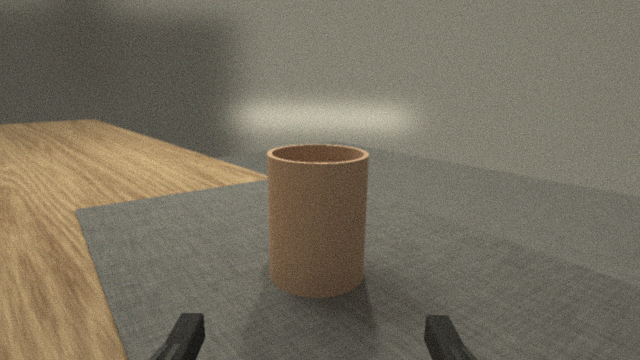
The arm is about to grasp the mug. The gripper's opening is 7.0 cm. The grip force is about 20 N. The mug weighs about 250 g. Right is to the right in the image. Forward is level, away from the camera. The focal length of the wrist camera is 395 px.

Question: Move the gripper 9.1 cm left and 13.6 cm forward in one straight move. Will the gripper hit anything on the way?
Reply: No

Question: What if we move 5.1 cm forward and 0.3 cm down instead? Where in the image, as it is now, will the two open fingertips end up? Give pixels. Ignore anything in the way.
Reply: (237, 261) and (394, 263)

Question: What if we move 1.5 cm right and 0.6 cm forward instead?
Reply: (256, 315) and (466, 317)

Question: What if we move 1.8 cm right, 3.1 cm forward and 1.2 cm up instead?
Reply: (271, 250) and (451, 252)

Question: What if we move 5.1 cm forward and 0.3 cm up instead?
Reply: (237, 249) and (395, 250)

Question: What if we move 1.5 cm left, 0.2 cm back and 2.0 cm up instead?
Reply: (150, 270) and (382, 272)

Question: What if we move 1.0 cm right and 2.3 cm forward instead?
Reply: (248, 288) and (435, 290)
